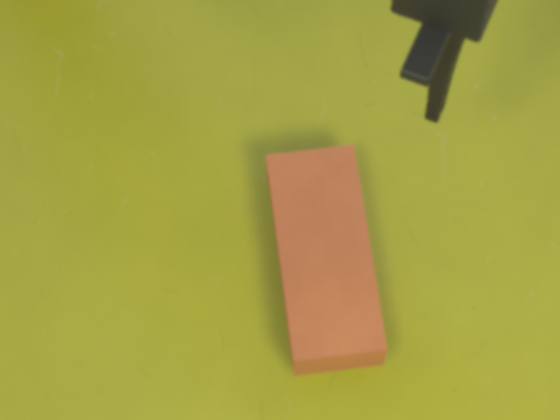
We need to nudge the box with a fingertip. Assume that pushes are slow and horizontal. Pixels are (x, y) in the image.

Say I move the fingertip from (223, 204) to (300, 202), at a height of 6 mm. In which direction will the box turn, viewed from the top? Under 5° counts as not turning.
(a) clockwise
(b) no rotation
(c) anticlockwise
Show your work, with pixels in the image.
In the image, it goes mostly right.
The center of mass is at (324, 258). Projected to the push's height, it's at (324, 264).
The push's line passes above the center of mass.
Pushing right, above the center of mass, turns it clockwise.
Answer: a
